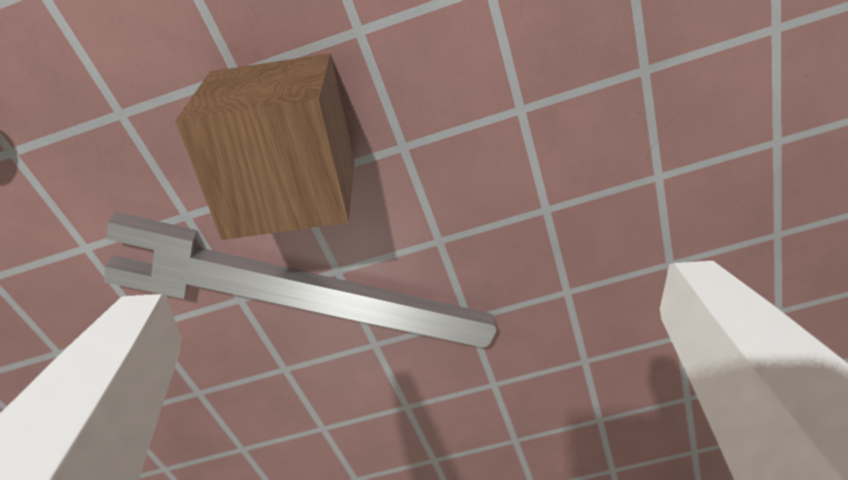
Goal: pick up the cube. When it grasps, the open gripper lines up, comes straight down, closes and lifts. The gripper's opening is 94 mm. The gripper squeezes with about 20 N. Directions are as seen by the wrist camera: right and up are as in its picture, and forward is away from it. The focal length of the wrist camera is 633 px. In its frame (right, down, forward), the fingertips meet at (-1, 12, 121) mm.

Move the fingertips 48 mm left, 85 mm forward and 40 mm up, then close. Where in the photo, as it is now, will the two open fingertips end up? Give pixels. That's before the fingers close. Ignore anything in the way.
(127, 162) and (417, 146)

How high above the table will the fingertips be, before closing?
33 mm

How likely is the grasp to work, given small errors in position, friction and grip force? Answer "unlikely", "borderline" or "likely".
likely
